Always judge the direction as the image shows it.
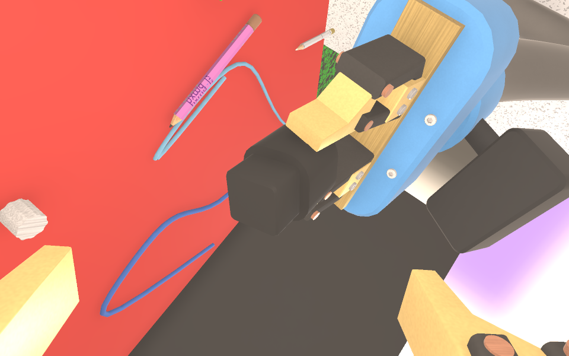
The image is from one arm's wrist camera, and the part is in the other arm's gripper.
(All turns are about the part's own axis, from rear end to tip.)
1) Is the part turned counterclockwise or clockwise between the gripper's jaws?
counterclockwise

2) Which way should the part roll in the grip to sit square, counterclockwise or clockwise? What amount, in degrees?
clockwise, 22°

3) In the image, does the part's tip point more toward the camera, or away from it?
toward
